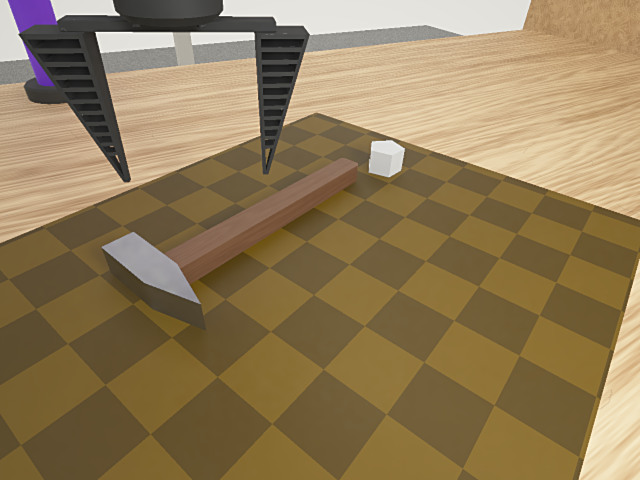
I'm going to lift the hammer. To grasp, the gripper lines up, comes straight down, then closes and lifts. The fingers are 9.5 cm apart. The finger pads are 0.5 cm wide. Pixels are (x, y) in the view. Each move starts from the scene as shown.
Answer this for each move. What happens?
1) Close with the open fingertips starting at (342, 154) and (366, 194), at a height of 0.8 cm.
It slips out as the fingers close.
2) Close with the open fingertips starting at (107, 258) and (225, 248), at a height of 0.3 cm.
A finger hits the hammer on the way in.
